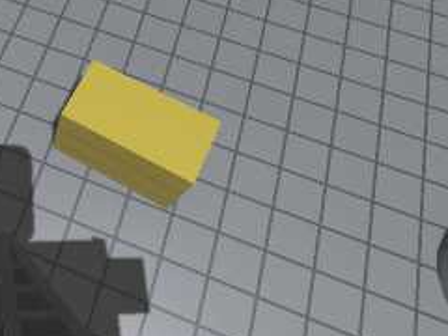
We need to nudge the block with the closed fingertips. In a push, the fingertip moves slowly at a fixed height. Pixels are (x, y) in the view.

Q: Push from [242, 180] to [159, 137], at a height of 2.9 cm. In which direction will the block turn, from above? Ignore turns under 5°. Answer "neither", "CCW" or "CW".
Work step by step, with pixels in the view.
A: In the view, it goes mostly left.
The center of mass is at [130, 135]. Projected to the push's height, it's at [135, 126].
The push's line passes through the center of mass.
Pushing left, through the center of mass, slides it with almost no turn.
Answer: neither
